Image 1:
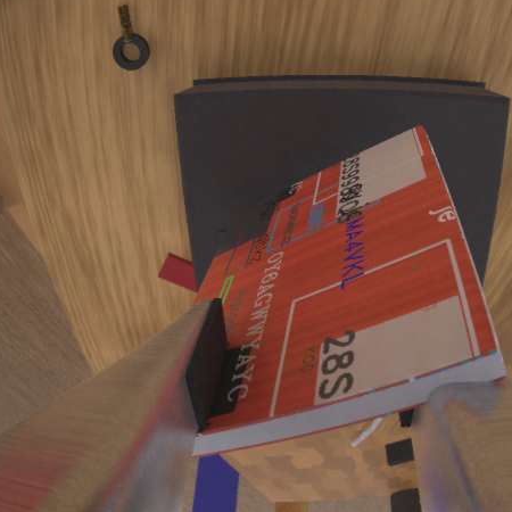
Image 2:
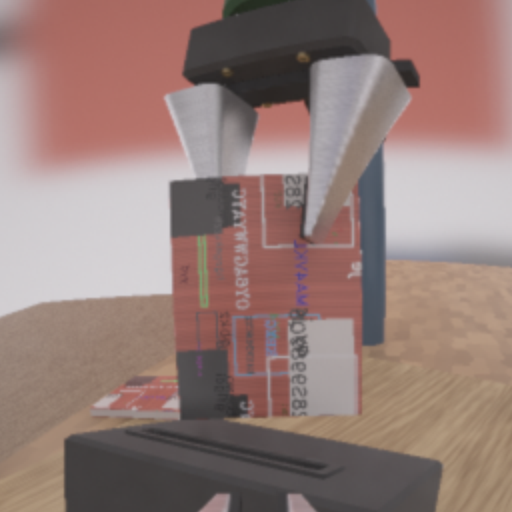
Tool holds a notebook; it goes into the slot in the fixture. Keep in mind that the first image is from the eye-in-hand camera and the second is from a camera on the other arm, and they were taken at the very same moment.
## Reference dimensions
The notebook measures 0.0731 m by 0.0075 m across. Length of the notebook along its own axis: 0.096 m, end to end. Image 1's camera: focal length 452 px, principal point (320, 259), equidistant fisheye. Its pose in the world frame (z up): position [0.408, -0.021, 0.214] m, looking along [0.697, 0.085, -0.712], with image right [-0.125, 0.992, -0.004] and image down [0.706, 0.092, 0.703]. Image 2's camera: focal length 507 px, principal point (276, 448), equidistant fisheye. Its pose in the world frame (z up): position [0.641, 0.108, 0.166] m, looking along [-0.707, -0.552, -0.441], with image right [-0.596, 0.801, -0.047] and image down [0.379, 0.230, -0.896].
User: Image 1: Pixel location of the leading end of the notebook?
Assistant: (326, 180)

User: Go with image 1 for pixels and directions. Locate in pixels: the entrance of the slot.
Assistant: (327, 252)

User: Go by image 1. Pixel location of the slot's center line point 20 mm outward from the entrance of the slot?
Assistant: (328, 278)

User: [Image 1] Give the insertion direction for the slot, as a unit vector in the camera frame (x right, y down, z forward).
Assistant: [0.00, -0.46, 0.89]

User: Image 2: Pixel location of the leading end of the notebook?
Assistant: (270, 415)

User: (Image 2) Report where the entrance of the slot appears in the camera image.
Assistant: (225, 446)

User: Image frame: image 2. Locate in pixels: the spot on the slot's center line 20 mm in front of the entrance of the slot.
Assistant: (230, 389)

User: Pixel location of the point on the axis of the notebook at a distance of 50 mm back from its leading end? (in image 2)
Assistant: (266, 289)

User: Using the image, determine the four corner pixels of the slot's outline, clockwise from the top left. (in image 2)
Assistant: (139, 430), (155, 428), (329, 464), (317, 469)

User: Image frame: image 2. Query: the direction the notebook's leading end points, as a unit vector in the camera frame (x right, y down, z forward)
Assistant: [0.03, 0.96, 0.27]

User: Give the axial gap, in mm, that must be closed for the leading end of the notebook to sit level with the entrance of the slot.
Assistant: 8.5 mm

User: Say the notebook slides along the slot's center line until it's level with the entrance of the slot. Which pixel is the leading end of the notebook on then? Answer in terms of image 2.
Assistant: (268, 436)

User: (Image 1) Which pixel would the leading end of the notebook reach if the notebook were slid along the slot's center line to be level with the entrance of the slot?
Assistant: (326, 172)

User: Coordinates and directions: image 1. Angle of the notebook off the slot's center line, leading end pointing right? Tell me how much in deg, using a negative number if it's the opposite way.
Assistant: 4.7

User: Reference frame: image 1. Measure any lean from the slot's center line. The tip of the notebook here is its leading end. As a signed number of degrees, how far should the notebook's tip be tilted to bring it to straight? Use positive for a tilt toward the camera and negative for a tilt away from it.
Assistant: -7.1°

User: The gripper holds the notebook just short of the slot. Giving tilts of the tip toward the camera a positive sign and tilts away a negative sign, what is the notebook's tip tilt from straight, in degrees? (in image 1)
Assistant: +7.1°

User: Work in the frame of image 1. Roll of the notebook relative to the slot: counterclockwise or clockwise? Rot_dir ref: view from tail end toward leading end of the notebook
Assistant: Counterclockwise

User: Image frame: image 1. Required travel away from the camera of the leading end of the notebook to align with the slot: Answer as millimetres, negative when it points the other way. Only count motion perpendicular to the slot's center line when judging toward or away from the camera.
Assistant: 31.5

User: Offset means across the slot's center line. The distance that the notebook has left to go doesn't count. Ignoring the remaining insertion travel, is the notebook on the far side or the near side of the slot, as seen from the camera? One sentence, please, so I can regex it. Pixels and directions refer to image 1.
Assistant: It is on the near side.

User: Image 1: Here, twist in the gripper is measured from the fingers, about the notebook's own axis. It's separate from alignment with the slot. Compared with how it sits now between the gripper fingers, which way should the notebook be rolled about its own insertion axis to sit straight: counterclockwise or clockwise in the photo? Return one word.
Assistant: clockwise

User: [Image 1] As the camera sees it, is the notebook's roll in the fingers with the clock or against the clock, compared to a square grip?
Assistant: against the clock
